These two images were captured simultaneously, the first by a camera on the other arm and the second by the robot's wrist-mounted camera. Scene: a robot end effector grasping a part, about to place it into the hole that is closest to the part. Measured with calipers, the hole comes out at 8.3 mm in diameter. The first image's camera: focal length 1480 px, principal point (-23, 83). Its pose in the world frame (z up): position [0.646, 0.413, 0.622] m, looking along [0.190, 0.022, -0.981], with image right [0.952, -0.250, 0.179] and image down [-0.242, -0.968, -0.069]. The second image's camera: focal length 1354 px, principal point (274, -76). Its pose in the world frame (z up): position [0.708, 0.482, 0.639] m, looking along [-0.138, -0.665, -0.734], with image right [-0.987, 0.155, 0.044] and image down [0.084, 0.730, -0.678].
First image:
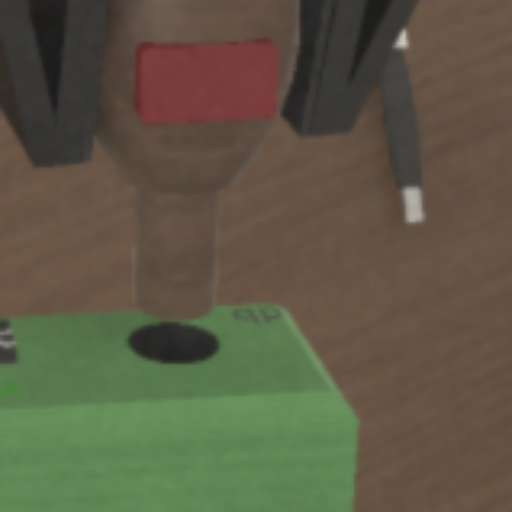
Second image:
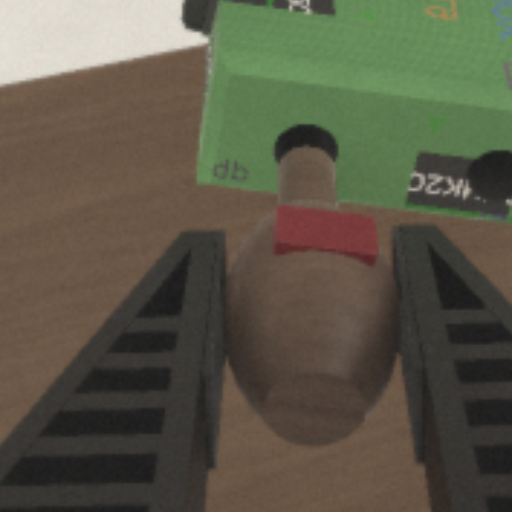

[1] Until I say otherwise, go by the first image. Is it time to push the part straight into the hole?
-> Yes. It's lined up and straight, so push it straight in.

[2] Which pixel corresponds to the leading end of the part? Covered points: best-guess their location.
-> (174, 303)

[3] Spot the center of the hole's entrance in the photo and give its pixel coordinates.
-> (173, 342)

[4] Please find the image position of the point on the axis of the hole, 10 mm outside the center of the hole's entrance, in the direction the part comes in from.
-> (176, 239)

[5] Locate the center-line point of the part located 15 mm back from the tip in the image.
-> (178, 143)

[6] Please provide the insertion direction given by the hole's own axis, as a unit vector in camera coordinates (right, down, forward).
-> [0.01, 0.96, 0.29]

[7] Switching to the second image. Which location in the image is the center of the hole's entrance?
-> (305, 150)

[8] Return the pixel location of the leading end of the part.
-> (306, 169)

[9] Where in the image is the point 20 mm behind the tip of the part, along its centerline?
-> (309, 279)

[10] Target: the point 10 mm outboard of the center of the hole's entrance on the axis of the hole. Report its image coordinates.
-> (307, 200)

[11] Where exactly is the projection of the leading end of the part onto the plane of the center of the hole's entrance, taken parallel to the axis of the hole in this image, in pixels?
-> (305, 150)

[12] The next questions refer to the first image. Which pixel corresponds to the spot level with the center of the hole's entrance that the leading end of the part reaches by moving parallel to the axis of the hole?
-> (173, 342)

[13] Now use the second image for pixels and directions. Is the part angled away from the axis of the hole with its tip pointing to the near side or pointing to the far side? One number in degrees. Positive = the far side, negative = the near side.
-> 0
